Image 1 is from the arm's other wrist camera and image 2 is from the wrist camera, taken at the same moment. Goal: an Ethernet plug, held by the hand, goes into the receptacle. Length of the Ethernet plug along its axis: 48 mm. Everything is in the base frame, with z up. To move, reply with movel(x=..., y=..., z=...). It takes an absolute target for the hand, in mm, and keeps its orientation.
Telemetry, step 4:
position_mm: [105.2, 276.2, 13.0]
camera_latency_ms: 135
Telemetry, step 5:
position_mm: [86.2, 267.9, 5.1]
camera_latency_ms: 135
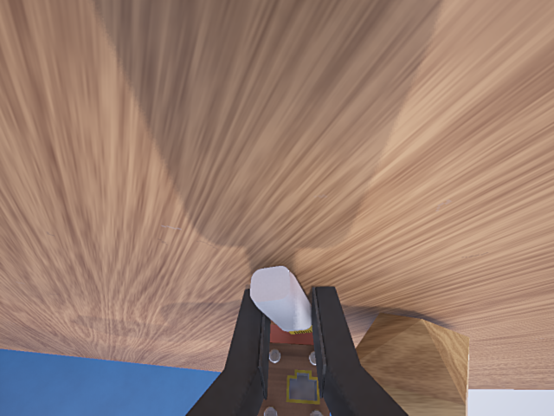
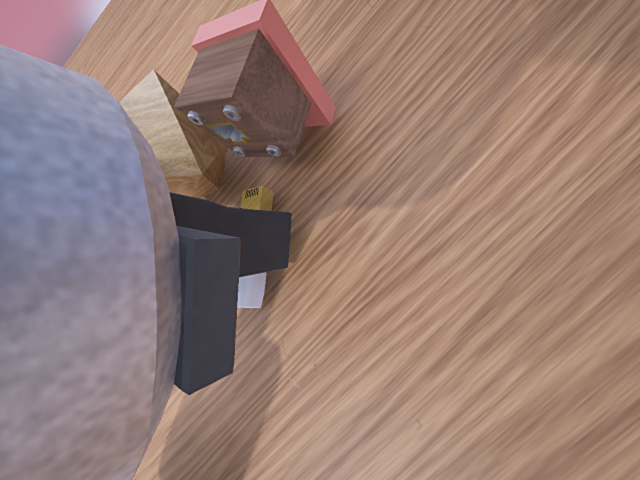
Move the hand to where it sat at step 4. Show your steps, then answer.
Now at [86.2, 267.9, 5.1]
Move by [19.0, 8.3, 7.9]
x: 86.2 + 19.0 = 105.2
y: 267.9 + 8.3 = 276.2
z: 5.1 + 7.9 = 13.0
So: movel(x=105.2, y=276.2, z=13.0)
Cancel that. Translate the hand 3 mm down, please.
movel(x=86.2, y=267.9, z=2.1)
